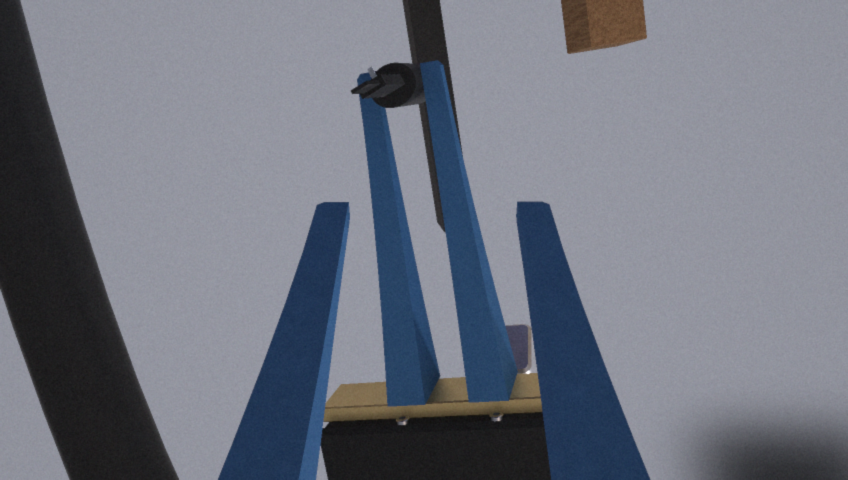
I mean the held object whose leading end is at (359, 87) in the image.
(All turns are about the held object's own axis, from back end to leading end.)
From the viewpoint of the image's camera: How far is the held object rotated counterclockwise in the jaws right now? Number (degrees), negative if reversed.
+20.3
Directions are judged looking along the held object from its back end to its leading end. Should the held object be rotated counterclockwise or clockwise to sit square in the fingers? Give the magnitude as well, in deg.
Counterclockwise, 20.3 degrees
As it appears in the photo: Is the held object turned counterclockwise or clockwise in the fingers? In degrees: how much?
Counterclockwise, 20.3 degrees
